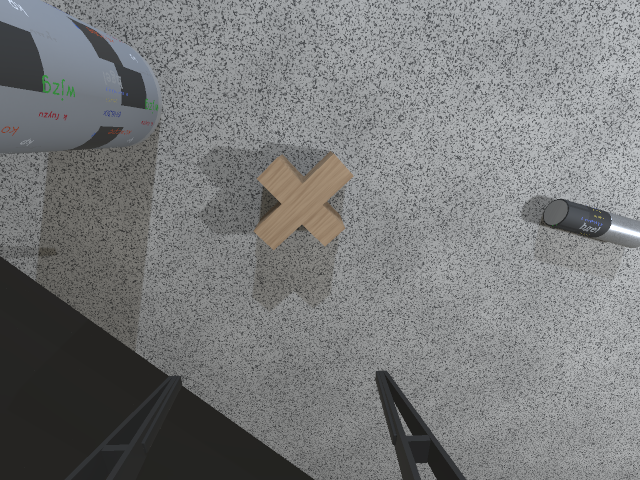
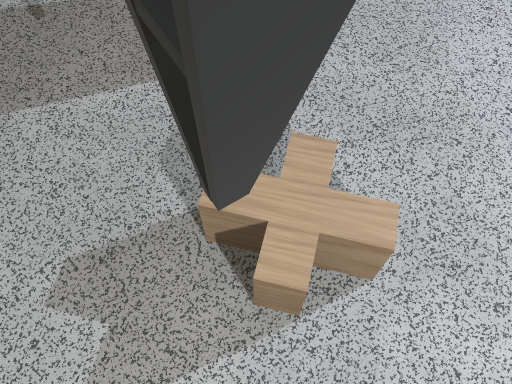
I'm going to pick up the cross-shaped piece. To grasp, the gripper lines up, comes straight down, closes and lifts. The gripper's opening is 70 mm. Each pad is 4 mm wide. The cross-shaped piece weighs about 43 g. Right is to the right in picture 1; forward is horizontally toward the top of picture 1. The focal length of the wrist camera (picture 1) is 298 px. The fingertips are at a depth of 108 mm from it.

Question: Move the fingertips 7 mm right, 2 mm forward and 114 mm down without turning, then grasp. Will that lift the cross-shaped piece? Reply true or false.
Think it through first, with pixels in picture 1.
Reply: Open fingertips: (255, 254) and (352, 253)
Their height above the table: 20 mm
Way in: clear.
Between the pads: nothing. They close 7 mm to the side of it.
Answer: false

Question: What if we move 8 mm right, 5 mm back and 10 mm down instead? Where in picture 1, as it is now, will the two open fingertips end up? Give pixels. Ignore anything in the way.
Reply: (213, 370) and (388, 366)

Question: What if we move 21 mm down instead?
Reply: (202, 341) and (365, 337)
